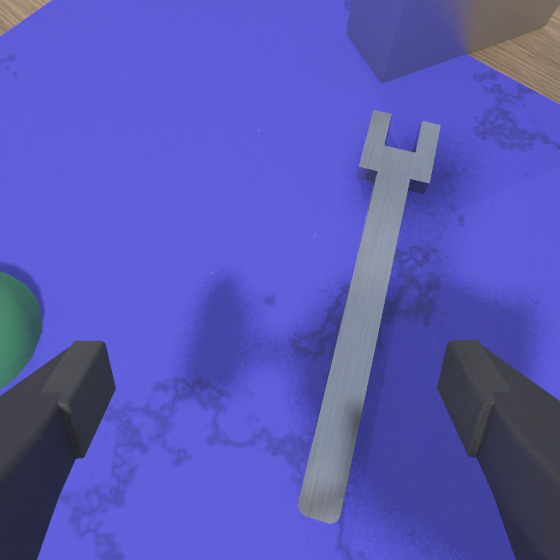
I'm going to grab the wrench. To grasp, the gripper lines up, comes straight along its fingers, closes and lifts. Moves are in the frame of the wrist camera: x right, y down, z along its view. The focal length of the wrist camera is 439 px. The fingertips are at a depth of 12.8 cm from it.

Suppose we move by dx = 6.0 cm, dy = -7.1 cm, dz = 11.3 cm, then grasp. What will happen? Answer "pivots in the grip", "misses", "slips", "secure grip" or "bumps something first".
pivots in the grip
